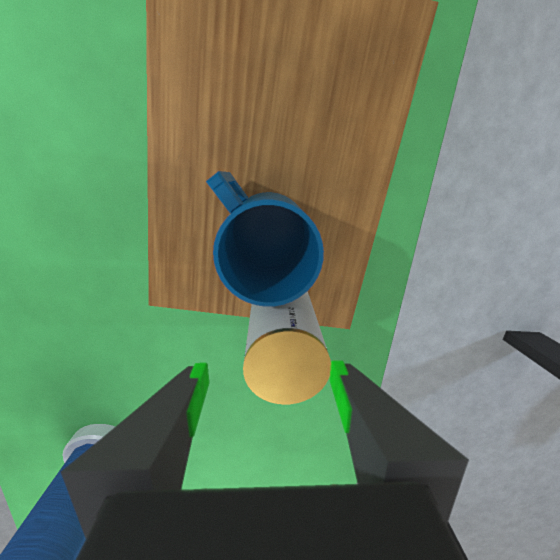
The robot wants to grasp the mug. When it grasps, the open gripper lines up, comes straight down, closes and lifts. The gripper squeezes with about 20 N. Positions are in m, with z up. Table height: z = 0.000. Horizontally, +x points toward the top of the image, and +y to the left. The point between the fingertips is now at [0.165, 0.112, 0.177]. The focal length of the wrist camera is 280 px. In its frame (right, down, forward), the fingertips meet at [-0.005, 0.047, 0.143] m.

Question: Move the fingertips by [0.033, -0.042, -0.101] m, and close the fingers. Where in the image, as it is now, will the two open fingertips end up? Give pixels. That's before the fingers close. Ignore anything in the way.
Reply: [282, 255] and [357, 255]

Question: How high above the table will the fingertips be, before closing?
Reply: 0.076 m

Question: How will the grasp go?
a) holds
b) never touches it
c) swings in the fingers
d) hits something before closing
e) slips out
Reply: a

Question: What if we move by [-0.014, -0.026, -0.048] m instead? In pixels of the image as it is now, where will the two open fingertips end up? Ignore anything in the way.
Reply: [262, 342] and [351, 340]

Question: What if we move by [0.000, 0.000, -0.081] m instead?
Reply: [229, 304] and [309, 304]
